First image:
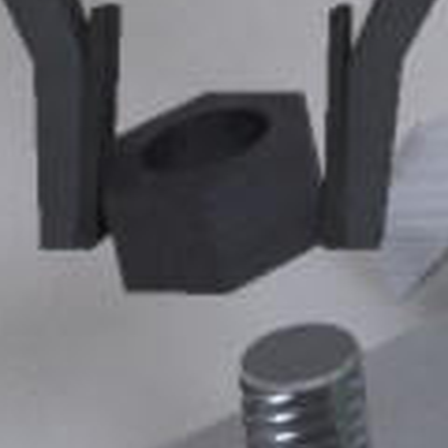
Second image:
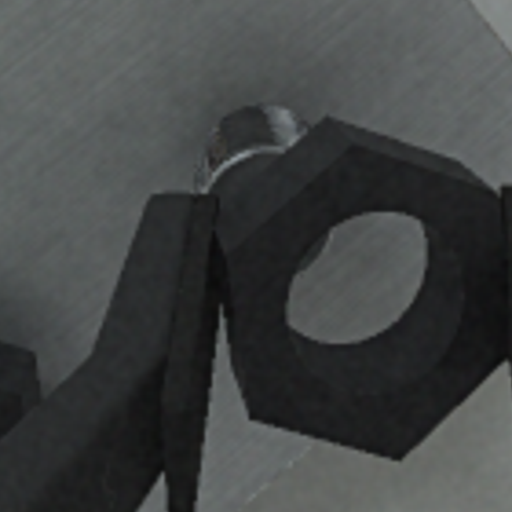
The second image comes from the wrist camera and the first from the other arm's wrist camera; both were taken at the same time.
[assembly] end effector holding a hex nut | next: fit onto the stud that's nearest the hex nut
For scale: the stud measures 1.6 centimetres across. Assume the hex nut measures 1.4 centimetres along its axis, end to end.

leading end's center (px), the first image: (228, 239)
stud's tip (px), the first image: (299, 352)
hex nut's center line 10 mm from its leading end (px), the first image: (211, 166)
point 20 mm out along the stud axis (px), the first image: (282, 204)
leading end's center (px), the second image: (347, 260)
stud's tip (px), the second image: (267, 217)
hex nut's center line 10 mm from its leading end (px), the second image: (368, 290)
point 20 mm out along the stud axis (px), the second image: (275, 275)
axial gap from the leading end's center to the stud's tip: 16 mm
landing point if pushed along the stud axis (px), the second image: (333, 216)
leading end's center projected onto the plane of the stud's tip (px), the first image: (241, 357)
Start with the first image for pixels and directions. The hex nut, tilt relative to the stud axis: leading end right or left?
right
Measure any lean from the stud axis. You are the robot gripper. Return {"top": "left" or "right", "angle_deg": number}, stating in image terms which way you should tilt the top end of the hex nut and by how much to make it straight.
{"top": "right", "angle_deg": 6.3}
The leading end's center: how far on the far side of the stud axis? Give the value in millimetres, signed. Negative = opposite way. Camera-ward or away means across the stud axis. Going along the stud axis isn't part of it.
1
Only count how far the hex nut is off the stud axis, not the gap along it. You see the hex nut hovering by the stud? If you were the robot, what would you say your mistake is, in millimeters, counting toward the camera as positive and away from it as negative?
-1 mm
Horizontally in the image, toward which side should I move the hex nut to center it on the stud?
The right.
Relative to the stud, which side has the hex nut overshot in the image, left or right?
Left
